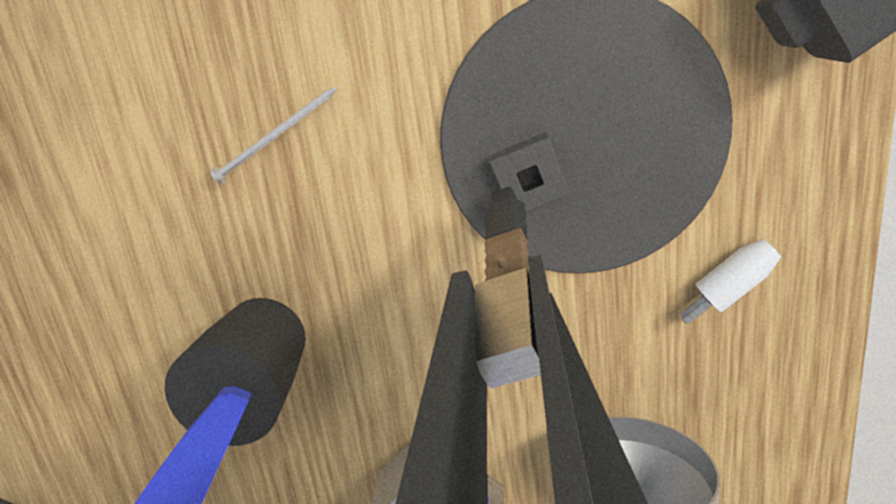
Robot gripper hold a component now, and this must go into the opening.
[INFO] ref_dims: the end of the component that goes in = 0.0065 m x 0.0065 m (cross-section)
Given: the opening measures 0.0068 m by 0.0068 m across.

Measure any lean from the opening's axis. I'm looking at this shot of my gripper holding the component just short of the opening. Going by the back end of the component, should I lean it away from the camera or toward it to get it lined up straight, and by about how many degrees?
Toward the camera, 17°

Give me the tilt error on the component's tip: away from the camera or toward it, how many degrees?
Toward the camera, 17°

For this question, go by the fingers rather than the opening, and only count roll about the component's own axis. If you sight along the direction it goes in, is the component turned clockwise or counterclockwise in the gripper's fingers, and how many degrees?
Counterclockwise, 11 degrees

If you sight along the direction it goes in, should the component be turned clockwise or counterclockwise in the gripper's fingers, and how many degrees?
Clockwise, 11 degrees

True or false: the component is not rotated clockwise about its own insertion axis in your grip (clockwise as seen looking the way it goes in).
True

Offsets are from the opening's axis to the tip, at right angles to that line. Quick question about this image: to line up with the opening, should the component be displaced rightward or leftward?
It should be displaced rightward.

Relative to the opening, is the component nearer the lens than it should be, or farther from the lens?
Farther

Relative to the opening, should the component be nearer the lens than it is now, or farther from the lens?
Nearer

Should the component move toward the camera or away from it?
toward
